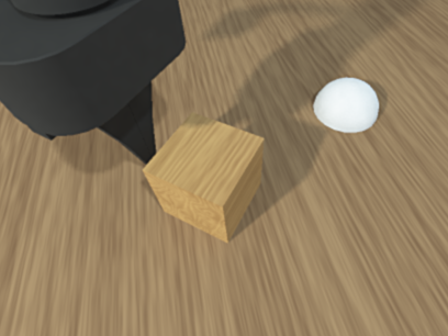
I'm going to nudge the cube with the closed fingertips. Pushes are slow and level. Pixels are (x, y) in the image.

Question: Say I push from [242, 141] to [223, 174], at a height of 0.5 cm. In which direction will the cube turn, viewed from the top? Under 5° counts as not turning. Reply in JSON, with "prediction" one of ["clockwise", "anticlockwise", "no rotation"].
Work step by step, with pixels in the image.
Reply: In the image, it goes mostly down.
The center of mass is at [210, 177]. Projected to the push's height, it's at [213, 193].
The push's line passes through the center of mass.
Pushing down, through the center of mass, slides it with almost no turn.
Answer: {"prediction": "no rotation"}
